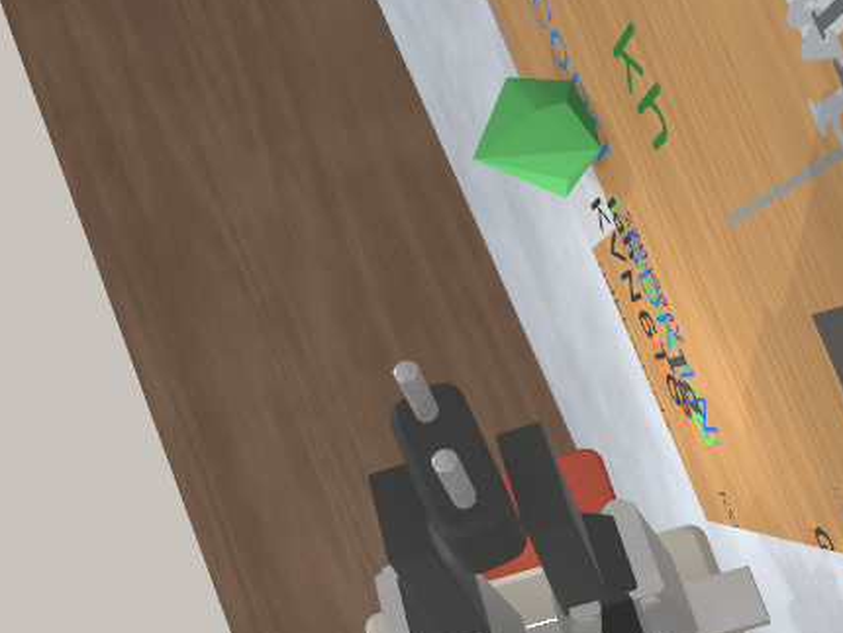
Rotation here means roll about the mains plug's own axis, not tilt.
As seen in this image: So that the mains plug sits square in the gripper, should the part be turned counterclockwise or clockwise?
Clockwise

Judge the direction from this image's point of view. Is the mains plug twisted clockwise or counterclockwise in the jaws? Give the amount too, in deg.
7 deg counterclockwise

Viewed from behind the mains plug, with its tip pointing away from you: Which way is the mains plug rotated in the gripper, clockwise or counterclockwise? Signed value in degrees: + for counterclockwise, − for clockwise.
-7
